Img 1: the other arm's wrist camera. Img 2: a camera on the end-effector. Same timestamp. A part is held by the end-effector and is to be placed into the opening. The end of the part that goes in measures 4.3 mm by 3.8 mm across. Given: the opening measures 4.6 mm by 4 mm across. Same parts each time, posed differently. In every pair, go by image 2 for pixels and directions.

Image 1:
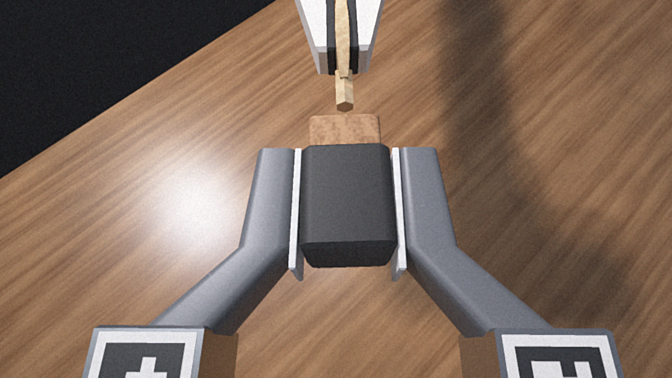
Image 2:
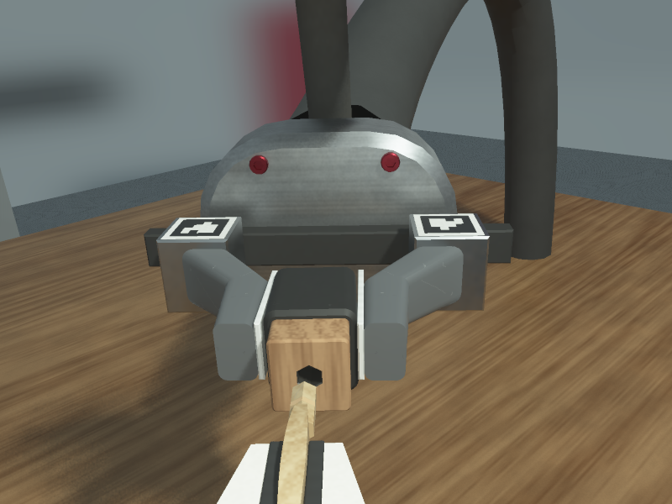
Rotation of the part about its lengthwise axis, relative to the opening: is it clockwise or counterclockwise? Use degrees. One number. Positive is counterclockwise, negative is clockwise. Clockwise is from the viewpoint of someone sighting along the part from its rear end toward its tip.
0
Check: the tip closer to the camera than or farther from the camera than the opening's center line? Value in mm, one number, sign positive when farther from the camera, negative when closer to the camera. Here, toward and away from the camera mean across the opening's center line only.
-1.3
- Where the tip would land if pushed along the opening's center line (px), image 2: (307, 370)
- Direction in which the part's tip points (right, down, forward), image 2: [0.01, -0.38, 0.92]
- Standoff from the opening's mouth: 6.0 mm

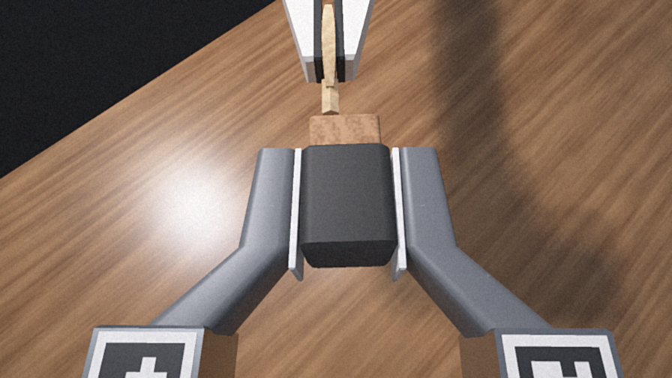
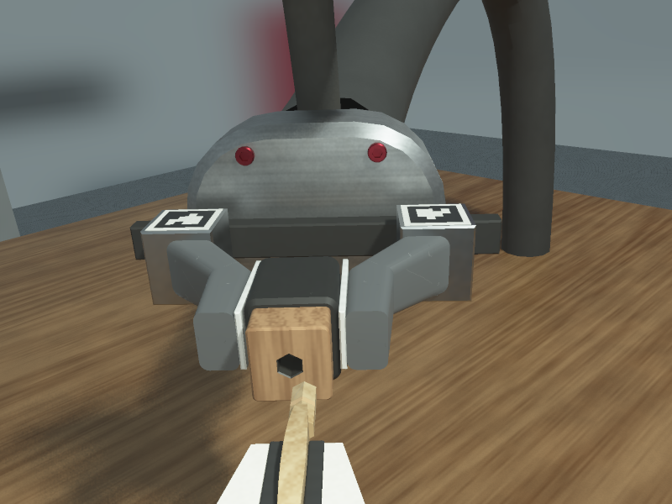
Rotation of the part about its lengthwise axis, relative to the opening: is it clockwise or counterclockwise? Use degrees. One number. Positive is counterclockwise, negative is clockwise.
0
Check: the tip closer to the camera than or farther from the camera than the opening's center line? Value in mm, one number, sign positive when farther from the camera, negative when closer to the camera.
+0.7
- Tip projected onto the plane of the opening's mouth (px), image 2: (306, 371)
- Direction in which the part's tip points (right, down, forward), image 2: [0.01, -0.38, 0.92]
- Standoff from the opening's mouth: 5.7 mm

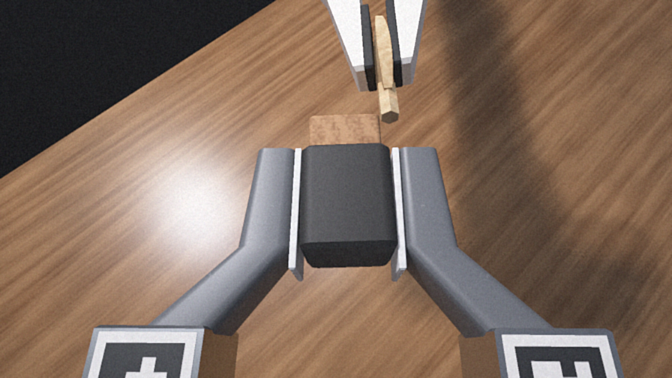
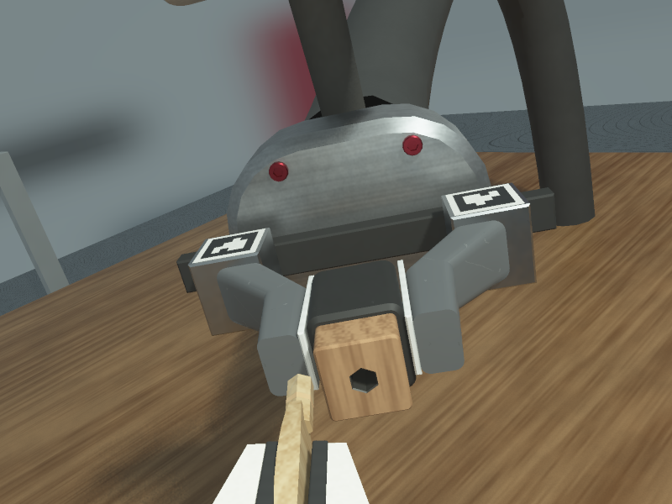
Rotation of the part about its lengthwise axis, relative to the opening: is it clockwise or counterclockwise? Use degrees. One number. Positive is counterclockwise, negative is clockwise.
0
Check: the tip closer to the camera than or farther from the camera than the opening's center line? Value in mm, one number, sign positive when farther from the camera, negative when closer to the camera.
-0.5
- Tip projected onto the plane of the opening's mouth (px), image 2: (301, 376)
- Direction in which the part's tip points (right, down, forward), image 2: [-0.02, -0.51, 0.86]
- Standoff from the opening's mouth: 1.9 mm

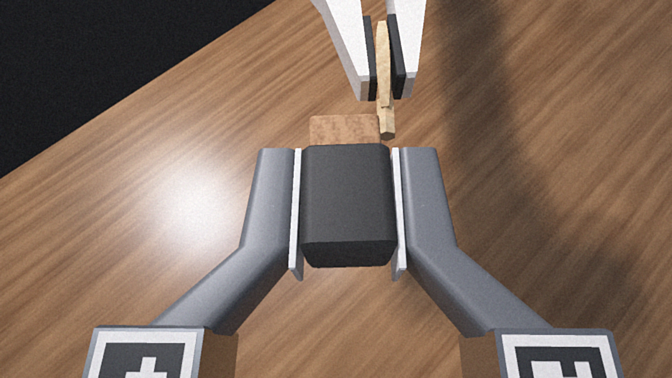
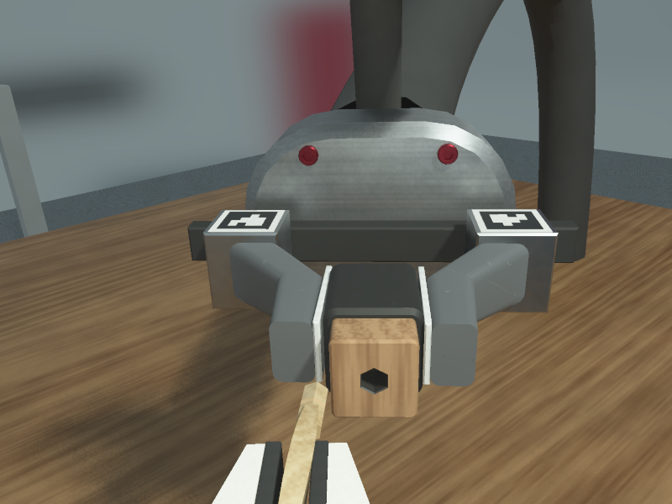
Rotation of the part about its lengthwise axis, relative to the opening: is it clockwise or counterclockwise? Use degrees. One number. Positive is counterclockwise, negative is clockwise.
-9
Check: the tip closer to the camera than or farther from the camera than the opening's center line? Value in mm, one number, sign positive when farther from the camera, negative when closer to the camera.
+2.7
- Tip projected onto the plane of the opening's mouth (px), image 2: (316, 391)
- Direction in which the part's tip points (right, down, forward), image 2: [0.10, -0.38, 0.92]
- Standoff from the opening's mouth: 0.2 mm

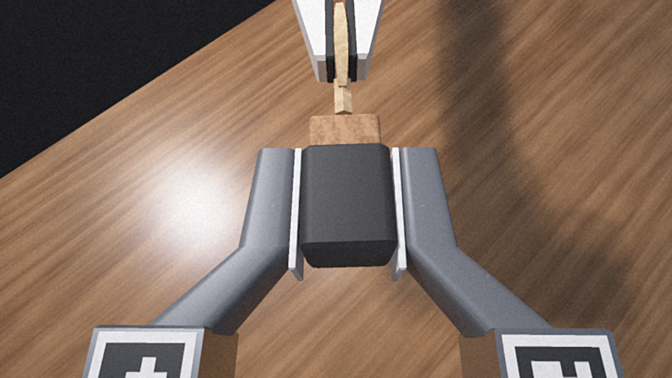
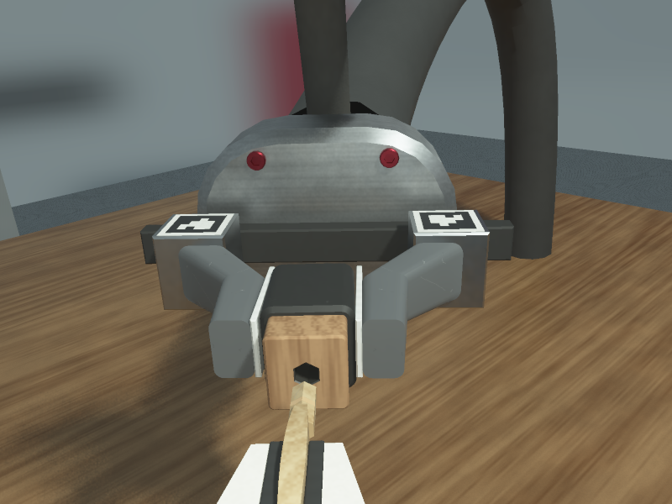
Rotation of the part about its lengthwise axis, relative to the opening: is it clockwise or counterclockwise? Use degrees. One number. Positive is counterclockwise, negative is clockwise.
0
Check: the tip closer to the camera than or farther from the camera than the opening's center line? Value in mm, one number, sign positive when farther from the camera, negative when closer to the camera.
0.0
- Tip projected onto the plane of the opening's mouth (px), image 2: (306, 374)
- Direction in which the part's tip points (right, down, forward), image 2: [0.01, -0.38, 0.92]
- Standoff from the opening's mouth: 4.8 mm
